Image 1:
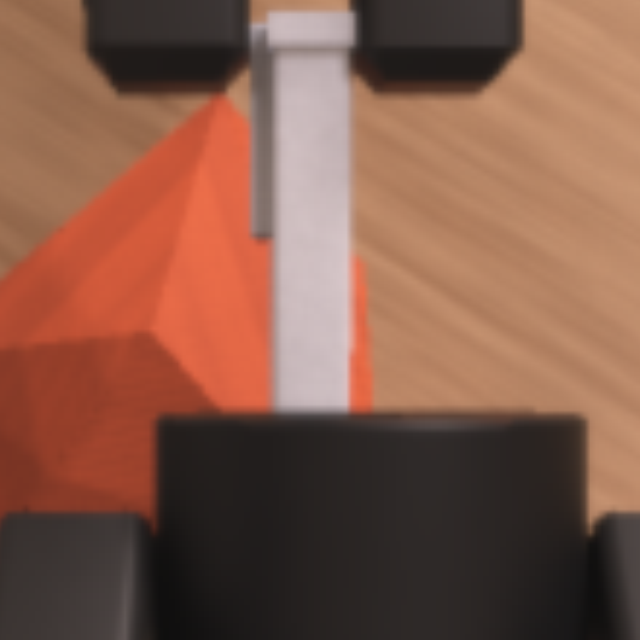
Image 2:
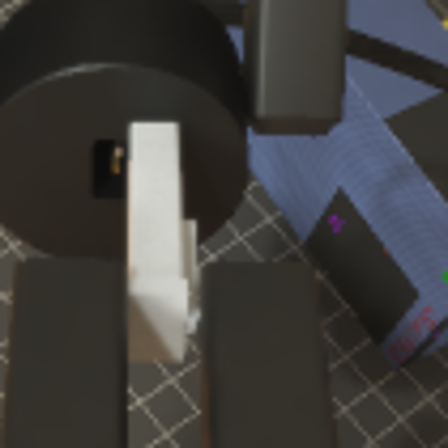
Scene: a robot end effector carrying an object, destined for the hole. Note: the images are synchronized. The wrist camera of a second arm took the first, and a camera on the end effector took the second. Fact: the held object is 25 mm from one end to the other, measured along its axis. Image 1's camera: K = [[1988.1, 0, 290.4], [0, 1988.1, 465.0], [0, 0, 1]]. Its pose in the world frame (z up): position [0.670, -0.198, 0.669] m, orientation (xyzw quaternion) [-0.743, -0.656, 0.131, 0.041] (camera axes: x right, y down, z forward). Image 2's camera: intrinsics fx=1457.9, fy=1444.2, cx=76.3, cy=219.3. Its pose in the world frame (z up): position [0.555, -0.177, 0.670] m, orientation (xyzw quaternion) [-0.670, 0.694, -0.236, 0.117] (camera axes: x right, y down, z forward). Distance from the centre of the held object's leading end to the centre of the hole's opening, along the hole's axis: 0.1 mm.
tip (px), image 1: [309, 414]
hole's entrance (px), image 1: [363, 415]
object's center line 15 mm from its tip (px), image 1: [309, 186]
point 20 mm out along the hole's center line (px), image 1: [363, 117]
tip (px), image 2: [153, 149]
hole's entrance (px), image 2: [117, 170]
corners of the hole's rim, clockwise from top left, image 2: [92, 139], [144, 141], [140, 199], [90, 198]
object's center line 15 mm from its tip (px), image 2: [155, 249]
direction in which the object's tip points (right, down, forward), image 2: [0.03, -0.69, 0.72]
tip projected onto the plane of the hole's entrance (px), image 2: [153, 149]
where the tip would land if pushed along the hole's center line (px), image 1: [309, 416]

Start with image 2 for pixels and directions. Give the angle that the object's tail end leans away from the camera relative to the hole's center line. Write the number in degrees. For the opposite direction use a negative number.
0.0

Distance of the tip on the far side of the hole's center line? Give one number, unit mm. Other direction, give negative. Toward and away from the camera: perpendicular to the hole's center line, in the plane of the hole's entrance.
-3.0

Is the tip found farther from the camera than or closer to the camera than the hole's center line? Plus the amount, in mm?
3.0 mm closer

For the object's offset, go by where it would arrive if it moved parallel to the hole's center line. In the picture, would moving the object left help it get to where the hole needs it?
Yes

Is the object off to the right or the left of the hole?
It's off to the right.

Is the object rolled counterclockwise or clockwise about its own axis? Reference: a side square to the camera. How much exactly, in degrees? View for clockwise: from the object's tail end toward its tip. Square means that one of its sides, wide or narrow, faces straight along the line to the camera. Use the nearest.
2.7° clockwise
